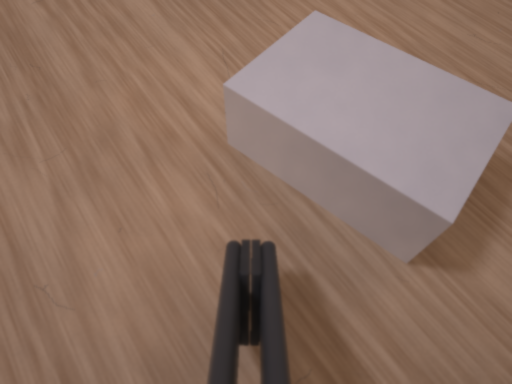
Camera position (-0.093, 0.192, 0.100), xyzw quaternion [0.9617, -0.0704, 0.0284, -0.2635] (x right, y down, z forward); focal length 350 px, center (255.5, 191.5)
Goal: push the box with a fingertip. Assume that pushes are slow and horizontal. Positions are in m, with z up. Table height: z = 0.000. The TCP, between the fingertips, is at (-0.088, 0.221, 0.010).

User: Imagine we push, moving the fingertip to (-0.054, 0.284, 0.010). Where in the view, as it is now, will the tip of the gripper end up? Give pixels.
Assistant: (319, 90)

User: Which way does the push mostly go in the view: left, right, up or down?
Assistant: up

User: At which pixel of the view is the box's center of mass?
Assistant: (357, 126)

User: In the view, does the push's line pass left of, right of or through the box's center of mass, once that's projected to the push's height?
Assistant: Left of it

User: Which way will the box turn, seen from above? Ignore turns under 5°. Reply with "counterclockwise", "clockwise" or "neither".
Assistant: clockwise
